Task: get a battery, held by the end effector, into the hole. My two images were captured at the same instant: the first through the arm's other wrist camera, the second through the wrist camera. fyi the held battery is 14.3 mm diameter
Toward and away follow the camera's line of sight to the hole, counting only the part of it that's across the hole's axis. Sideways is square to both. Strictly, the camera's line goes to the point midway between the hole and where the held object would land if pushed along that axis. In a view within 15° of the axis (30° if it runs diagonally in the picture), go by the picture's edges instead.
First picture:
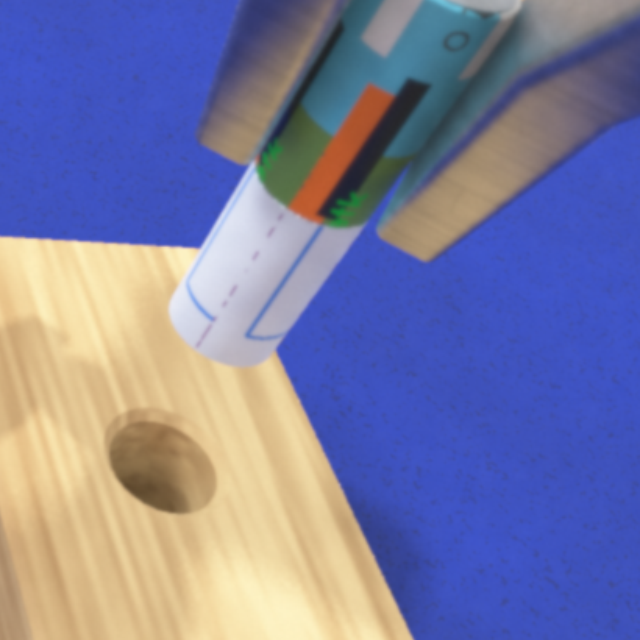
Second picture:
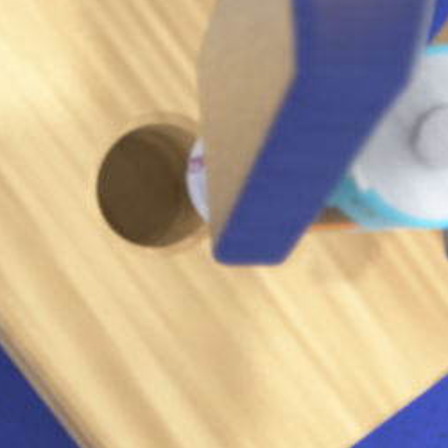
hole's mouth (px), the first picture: [167, 460]
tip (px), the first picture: [220, 326]
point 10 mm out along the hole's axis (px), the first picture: [197, 417]
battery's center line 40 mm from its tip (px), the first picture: [395, 60]
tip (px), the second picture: [248, 173]
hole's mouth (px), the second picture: [159, 185]
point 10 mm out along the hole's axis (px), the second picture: [178, 181]
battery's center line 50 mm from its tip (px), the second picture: [440, 137]
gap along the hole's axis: 26 mm
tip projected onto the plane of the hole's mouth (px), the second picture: [189, 184]
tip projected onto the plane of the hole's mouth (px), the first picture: [141, 446]
